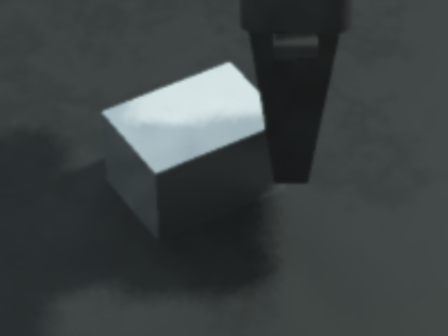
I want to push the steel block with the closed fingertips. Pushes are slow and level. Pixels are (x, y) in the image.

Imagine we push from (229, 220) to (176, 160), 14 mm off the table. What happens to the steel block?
It slides, and turns clockwise by about 35° (seen from above).
